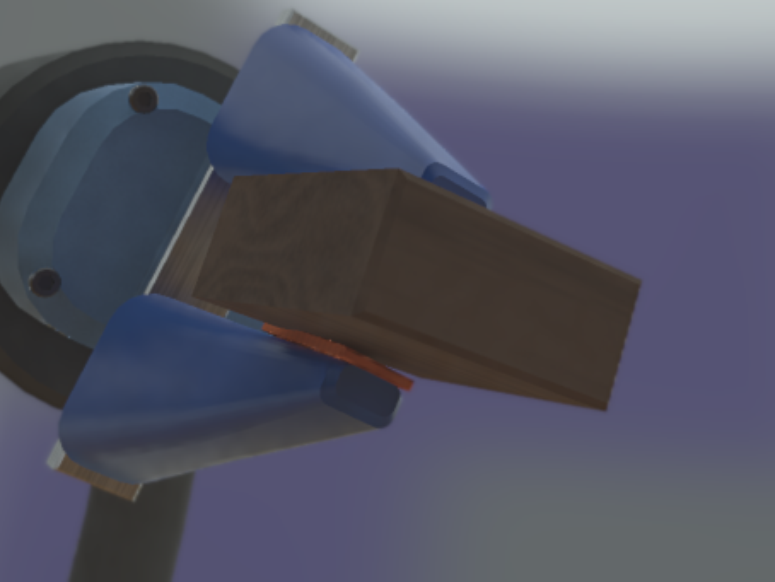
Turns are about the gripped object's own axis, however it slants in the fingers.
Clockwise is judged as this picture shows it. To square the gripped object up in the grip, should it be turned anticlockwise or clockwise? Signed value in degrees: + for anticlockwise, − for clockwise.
-6.0

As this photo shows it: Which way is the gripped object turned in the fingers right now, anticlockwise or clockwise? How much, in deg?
anticlockwise, 6.0°

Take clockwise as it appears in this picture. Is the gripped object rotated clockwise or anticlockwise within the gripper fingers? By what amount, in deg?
anticlockwise, 6.0°

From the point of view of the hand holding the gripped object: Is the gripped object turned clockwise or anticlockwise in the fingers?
clockwise
